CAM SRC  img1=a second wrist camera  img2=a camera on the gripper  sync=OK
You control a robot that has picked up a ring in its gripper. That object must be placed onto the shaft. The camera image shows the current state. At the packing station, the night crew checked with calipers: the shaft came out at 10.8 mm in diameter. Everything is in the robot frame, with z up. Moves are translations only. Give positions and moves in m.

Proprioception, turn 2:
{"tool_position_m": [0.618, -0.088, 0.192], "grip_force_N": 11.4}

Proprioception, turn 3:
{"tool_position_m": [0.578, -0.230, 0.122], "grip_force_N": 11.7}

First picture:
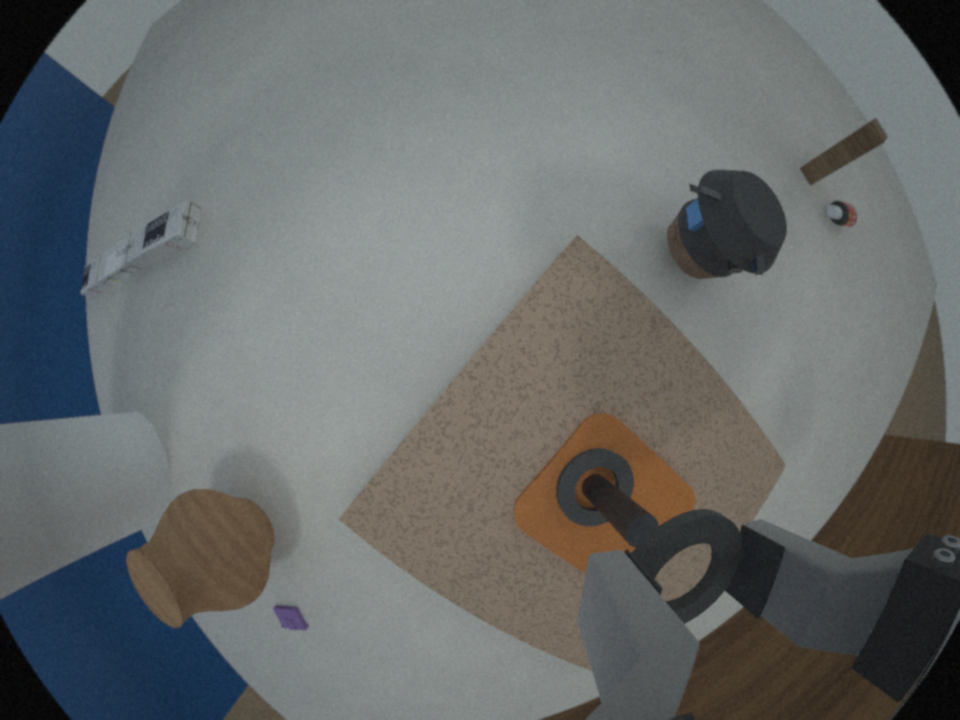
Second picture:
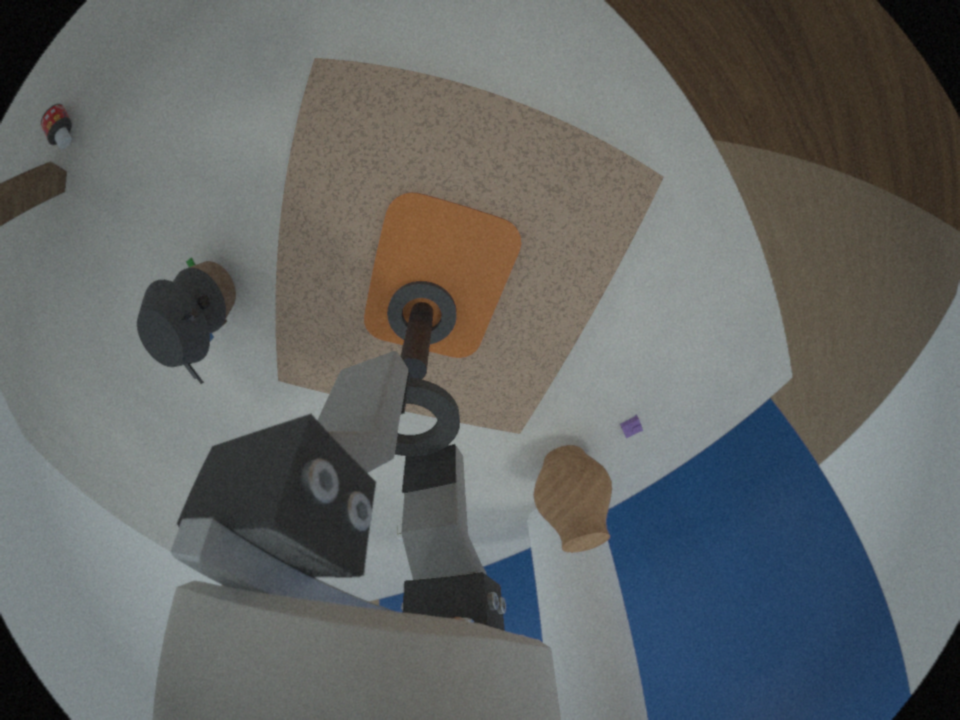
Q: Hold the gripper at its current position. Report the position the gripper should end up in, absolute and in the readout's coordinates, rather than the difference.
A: [0.578, -0.230, 0.122]

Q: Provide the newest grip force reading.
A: 11.7 N
